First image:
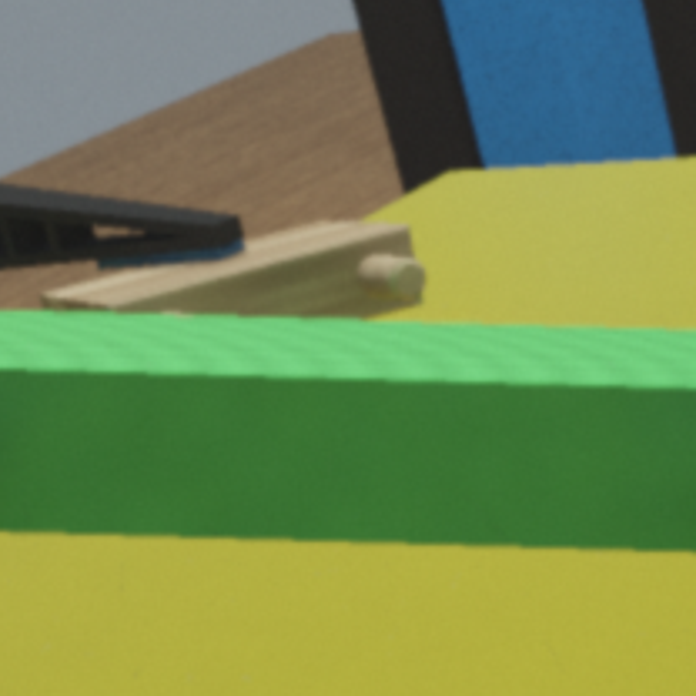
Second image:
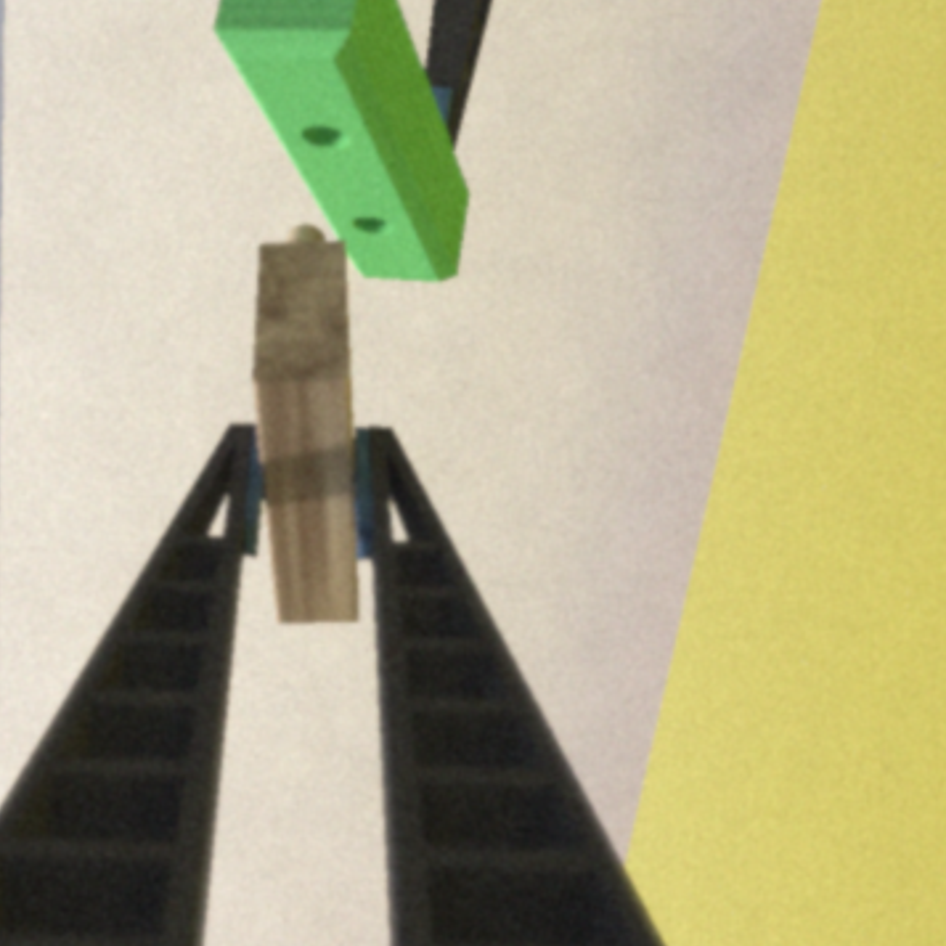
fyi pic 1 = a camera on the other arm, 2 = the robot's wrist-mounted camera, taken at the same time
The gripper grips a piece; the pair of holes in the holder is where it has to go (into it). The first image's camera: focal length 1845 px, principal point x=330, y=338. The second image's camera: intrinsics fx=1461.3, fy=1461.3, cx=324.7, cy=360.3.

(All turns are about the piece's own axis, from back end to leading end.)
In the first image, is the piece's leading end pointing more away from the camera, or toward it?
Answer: toward
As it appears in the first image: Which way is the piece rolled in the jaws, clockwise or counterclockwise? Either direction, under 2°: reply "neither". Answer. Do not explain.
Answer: clockwise
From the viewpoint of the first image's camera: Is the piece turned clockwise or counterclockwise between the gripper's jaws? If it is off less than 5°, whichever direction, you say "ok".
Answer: ok
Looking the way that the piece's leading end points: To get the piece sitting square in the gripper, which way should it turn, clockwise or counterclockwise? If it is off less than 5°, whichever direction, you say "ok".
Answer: ok
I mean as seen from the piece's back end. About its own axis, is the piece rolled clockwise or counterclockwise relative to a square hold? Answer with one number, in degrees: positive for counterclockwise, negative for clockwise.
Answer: 4.0
